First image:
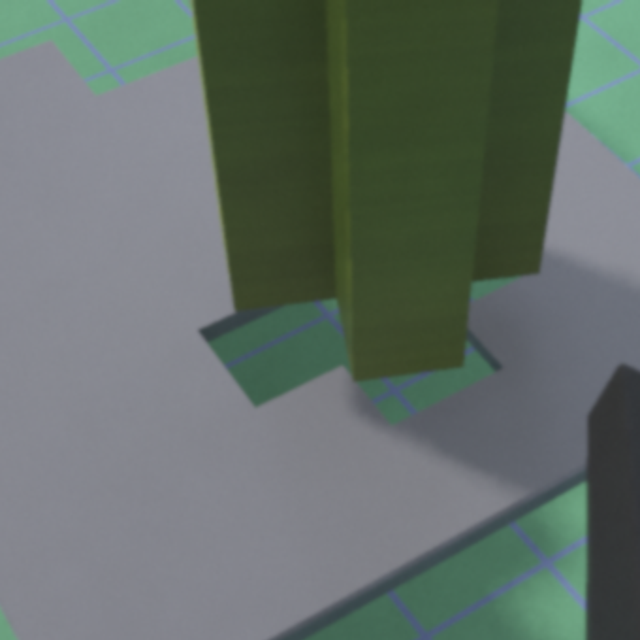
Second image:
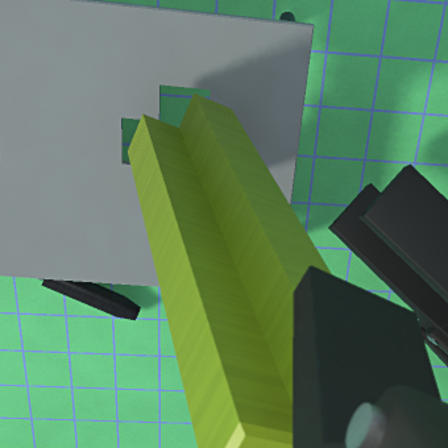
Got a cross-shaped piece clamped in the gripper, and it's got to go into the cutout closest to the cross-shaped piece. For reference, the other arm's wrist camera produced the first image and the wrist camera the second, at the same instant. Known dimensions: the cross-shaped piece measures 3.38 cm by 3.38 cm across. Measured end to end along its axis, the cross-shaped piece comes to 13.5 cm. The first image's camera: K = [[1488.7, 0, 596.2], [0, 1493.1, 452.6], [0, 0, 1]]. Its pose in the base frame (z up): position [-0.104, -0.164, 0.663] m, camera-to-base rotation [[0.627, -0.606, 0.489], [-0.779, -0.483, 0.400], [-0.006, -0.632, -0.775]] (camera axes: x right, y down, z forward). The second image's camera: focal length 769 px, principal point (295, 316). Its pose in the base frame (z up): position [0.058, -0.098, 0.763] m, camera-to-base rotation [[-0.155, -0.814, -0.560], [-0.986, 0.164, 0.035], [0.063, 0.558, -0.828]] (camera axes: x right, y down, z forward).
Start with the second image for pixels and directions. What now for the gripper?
Swing the cross-shaped piece's tail end 11.3° to the left and 2.5° away from the viewer, pivoting on its tip. Turn it 20.7° anticlockwise, as seen from its tail end. Shift the cross-shaped piece 2.1 mm to the left and 1.9 mm away from the viewer. Then guide it straight in.
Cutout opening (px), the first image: (366, 300)
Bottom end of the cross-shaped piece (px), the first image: (381, 256)
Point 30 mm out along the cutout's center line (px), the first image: (329, 89)
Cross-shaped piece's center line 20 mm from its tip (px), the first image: (382, 133)
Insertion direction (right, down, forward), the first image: [0.01, 0.63, 0.78]
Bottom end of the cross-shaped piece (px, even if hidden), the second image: (189, 152)
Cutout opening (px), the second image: (182, 146)
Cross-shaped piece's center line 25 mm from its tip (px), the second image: (203, 186)
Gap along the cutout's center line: 7.9 mm
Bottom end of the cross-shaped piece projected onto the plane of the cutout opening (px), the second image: (190, 142)
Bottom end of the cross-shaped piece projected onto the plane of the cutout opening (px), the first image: (389, 306)
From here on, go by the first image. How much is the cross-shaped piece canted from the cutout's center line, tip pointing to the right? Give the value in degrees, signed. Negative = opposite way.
-5.8
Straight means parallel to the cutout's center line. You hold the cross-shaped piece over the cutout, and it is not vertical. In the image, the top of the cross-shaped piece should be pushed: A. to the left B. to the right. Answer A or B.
A
